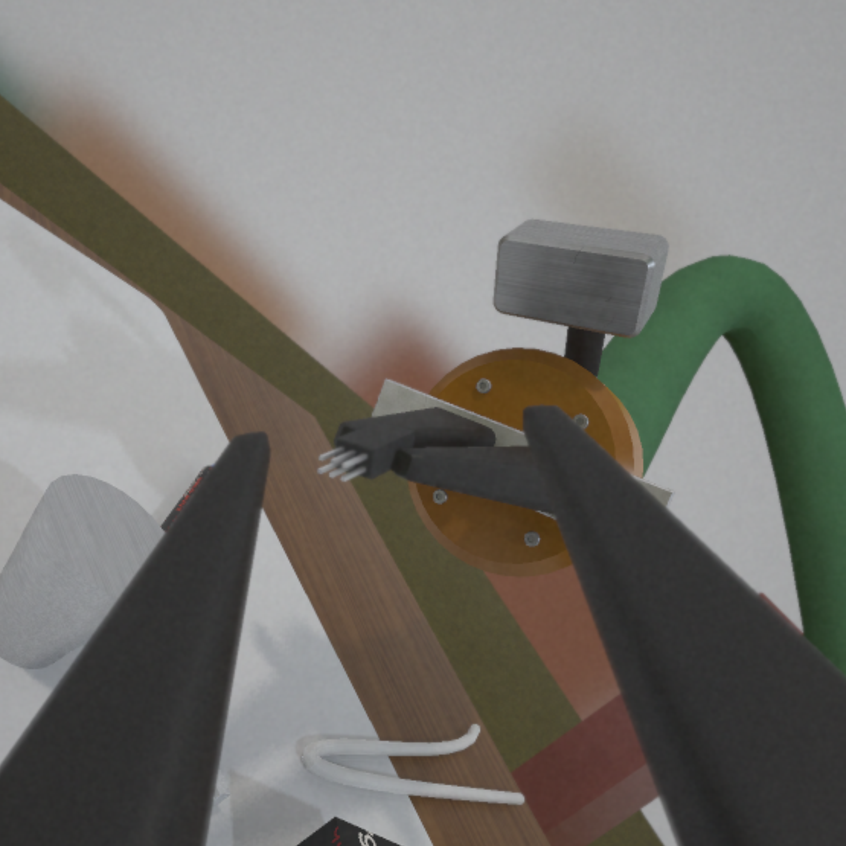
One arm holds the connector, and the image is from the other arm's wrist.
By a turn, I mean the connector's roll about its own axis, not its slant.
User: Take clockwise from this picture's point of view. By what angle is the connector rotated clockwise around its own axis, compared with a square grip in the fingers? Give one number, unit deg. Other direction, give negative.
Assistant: -8

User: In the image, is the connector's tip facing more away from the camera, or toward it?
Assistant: Toward

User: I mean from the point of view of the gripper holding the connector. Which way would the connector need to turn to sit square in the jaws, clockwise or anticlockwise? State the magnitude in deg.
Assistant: Anticlockwise, 8 degrees
